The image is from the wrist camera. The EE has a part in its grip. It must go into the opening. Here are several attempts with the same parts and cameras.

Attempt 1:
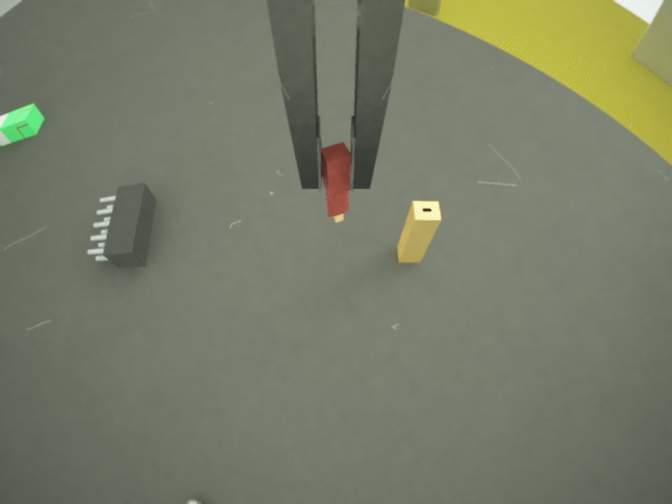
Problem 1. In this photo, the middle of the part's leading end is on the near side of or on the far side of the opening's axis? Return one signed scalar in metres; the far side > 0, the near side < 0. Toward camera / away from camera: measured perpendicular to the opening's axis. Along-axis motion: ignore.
-0.0135

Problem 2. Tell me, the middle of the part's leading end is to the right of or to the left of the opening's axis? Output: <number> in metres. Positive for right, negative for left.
-0.0316
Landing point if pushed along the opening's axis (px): [338, 221]
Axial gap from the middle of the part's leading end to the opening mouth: 0.0009 m

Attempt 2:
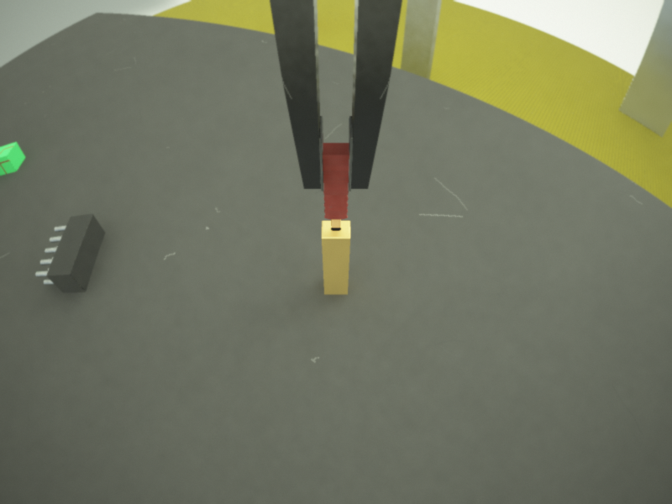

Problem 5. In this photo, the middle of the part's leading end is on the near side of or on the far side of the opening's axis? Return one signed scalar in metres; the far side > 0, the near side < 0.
0.0000

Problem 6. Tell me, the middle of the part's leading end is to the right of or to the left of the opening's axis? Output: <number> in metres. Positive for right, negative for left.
0.0000
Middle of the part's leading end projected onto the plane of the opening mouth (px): [335, 228]
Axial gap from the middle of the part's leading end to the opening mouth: 0.0015 m

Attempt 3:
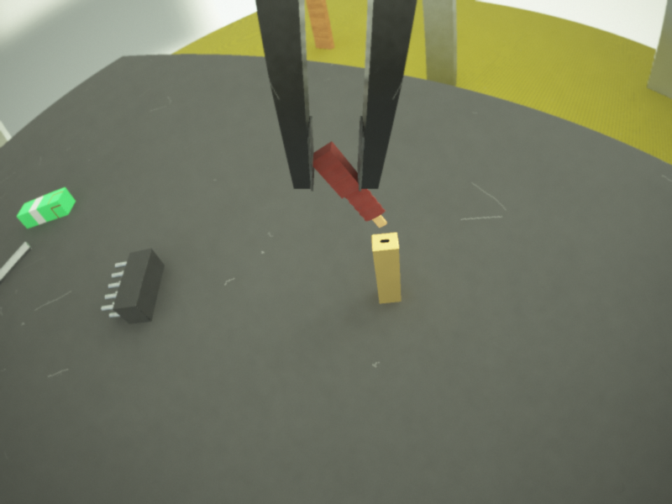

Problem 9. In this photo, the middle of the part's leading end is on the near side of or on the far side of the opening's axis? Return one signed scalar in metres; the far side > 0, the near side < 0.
-0.0071
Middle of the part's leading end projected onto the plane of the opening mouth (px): [385, 255]
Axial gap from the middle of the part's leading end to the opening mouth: 0.0172 m

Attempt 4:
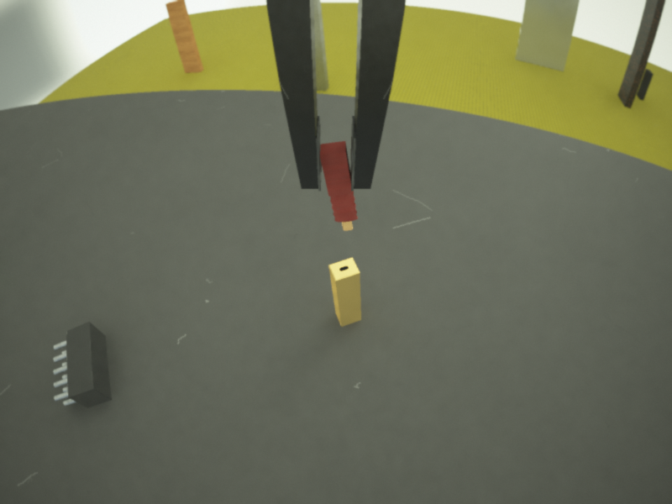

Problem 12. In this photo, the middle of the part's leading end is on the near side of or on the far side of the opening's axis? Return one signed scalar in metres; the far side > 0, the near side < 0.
0.0015

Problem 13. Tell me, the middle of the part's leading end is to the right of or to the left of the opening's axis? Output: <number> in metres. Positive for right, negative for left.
0.0027
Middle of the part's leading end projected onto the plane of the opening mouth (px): [350, 265]
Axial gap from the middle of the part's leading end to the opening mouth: 0.0219 m

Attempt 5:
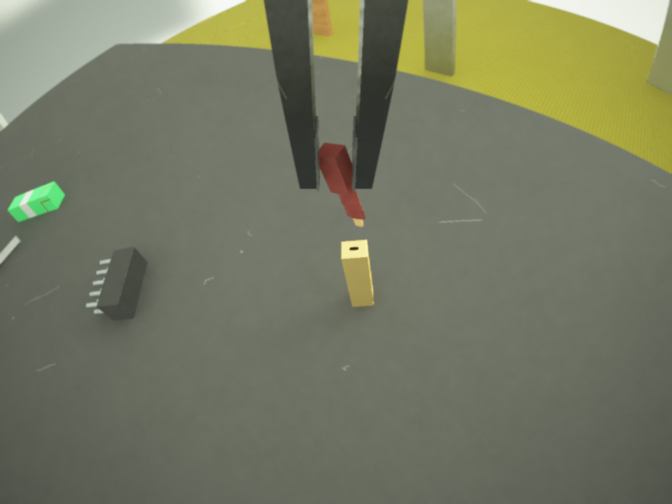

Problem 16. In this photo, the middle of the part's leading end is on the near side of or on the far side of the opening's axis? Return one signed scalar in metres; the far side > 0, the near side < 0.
-0.0019

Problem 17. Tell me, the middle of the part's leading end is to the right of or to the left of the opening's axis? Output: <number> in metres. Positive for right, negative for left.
0.0036
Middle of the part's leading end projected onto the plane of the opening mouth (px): [363, 250]
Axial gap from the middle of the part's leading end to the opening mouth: 0.0160 m

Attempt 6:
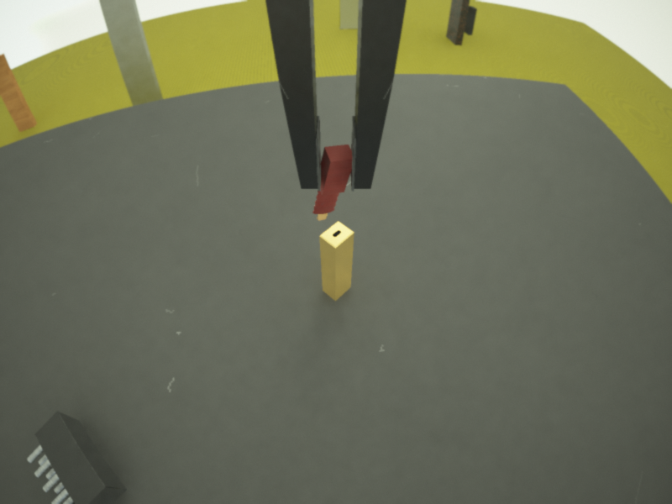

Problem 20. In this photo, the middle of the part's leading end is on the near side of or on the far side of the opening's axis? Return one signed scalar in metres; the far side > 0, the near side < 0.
0.0014

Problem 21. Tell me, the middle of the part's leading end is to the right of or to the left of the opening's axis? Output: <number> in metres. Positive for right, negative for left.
-0.0056
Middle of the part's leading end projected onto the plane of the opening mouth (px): [322, 231]
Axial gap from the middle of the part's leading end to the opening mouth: 0.0073 m

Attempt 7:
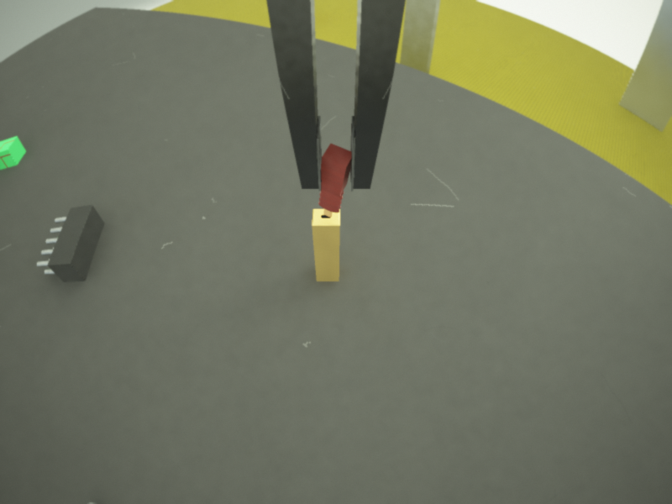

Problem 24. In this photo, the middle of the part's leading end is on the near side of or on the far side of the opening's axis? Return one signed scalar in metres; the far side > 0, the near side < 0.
-0.0014

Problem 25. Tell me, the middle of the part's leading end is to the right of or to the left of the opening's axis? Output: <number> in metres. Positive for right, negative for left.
0.0007
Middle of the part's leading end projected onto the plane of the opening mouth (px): [327, 219]
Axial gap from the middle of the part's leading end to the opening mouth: 0.0029 m
